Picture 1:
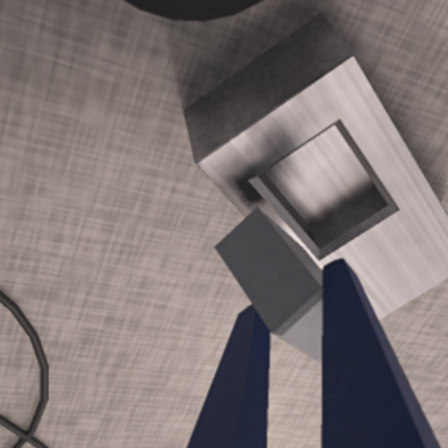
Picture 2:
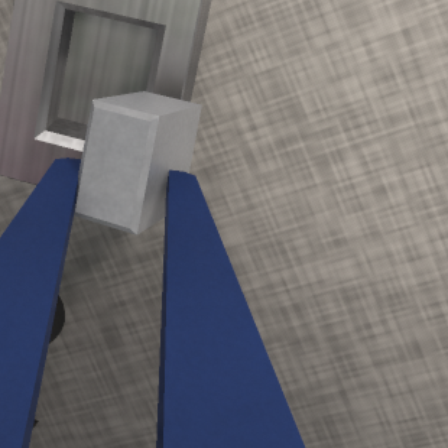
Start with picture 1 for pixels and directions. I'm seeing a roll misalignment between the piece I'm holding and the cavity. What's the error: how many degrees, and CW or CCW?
3° CCW
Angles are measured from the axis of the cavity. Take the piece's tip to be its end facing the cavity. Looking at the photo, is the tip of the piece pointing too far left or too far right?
It's pointing too far left.
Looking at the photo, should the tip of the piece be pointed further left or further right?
It should be pointed further right.
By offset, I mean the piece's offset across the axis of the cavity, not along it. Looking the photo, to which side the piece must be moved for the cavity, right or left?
Right
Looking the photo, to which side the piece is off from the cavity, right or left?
Left
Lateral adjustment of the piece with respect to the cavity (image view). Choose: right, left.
Right
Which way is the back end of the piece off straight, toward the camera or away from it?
Away from the camera, by 8°.
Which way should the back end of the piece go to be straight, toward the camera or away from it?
Toward the camera, by 8°.
